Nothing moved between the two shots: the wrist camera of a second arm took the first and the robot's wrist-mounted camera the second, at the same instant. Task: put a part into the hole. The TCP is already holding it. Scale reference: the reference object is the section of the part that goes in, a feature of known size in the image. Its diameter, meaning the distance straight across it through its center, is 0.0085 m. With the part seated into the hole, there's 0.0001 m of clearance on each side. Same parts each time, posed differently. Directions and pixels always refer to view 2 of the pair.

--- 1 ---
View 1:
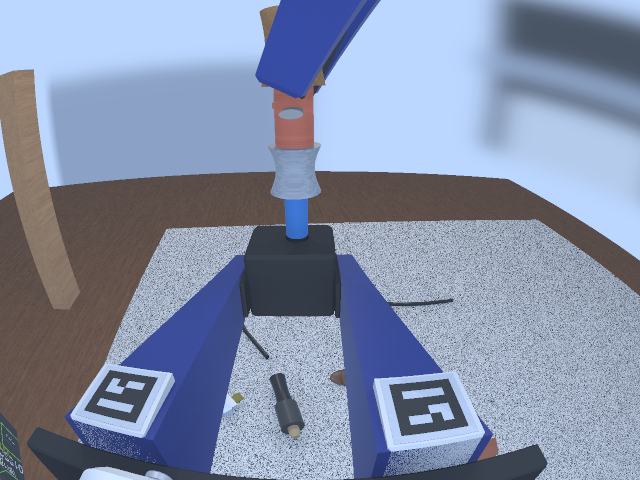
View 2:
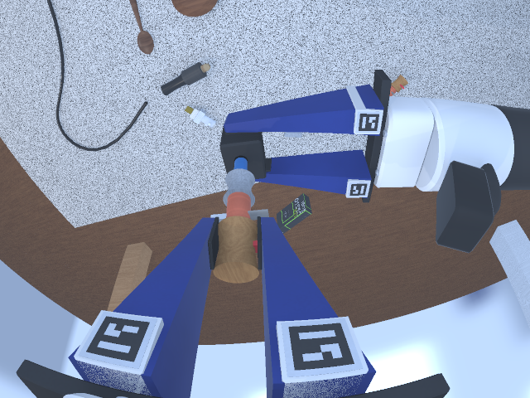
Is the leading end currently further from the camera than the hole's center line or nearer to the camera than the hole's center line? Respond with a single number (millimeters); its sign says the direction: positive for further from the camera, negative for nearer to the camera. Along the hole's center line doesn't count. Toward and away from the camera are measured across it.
0.0
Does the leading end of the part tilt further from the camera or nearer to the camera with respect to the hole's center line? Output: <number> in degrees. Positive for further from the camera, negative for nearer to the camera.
0
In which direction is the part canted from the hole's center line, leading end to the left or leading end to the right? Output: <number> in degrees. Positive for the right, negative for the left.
0
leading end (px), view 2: [241, 162]

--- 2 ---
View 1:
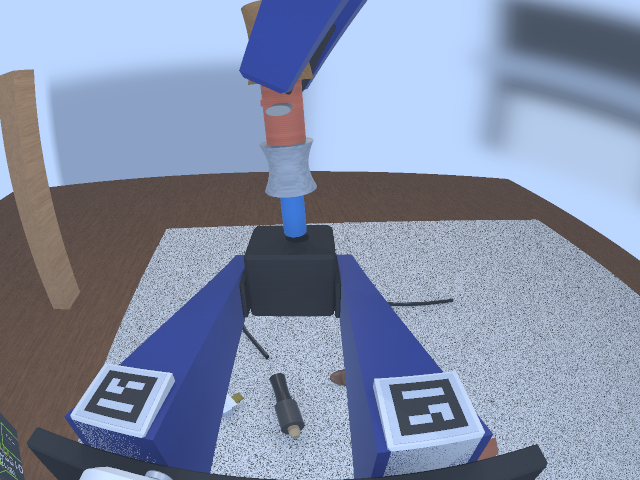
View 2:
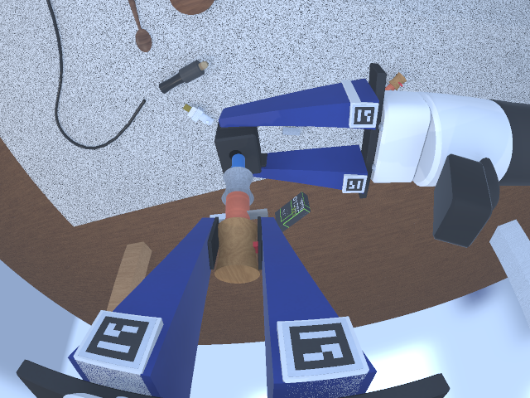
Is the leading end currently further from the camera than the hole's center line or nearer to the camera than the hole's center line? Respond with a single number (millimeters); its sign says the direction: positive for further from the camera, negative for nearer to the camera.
0.0
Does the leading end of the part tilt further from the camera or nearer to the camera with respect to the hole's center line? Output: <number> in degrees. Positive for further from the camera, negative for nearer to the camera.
-3
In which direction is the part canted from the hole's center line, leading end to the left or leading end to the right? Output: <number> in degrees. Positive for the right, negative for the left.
-2
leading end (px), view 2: [238, 158]

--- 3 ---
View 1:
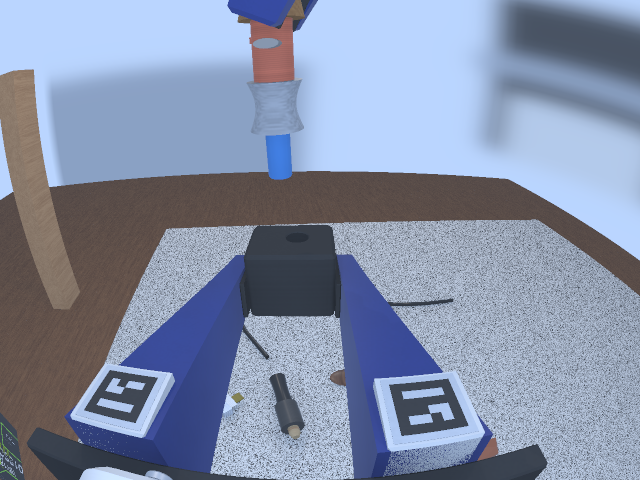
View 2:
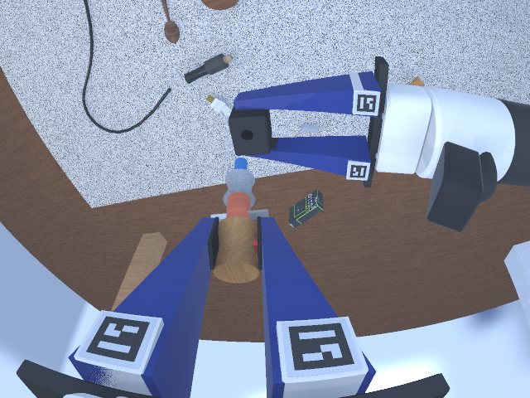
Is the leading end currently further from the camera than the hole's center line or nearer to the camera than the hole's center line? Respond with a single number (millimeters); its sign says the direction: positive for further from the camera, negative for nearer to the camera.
5.8
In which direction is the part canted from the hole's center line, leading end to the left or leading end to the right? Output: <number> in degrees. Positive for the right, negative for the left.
-6
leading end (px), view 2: [241, 162]
